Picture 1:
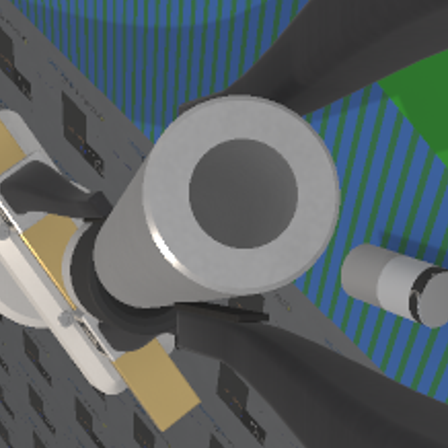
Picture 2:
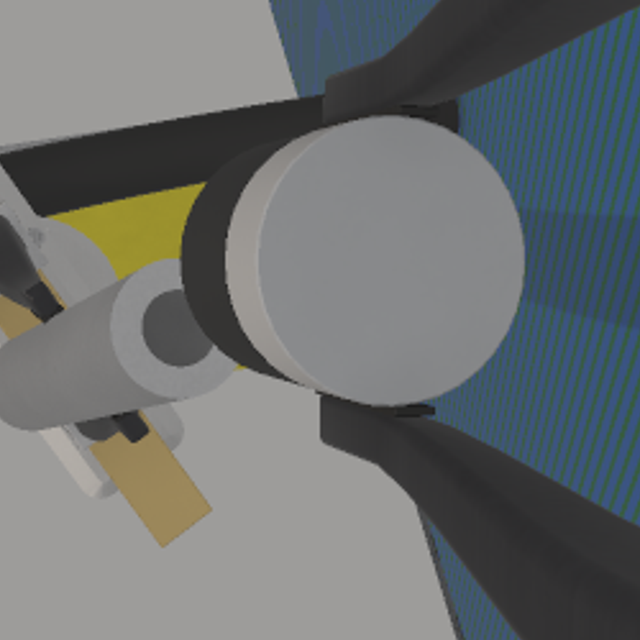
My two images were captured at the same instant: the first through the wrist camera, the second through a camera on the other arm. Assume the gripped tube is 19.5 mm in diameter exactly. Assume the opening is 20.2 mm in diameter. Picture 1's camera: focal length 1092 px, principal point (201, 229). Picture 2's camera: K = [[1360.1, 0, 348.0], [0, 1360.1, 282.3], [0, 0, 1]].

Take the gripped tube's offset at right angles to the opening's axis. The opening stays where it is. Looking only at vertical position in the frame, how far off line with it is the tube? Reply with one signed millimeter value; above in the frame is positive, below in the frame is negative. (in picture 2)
-10.2 mm

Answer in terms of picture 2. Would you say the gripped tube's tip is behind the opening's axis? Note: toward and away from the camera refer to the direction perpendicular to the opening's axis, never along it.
no

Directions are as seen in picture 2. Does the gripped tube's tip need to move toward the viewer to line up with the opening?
no

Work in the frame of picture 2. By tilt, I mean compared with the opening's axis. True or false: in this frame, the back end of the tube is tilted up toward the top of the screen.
False

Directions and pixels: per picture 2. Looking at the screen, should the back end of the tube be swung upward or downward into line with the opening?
upward

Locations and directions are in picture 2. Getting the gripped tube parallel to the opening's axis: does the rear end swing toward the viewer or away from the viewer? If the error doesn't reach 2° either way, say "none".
away
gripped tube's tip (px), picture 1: (146, 255)
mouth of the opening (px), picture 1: (148, 272)
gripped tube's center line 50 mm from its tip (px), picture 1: (180, 233)
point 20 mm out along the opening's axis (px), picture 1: (173, 276)
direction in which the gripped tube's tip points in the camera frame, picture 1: [-0.15, 0.08, 0.99]
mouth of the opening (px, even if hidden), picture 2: (295, 259)
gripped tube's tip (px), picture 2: (179, 328)
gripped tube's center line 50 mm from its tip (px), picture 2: (90, 361)
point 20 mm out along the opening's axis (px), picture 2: (247, 258)
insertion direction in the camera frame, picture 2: [0.34, 0.02, -0.94]
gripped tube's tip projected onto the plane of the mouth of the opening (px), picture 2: (251, 344)
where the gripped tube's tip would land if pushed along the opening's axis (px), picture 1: (104, 250)

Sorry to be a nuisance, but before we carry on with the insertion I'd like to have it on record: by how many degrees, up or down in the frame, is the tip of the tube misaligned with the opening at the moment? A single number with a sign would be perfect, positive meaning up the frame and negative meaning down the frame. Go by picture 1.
-5°

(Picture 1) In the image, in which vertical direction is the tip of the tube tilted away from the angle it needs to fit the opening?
Down
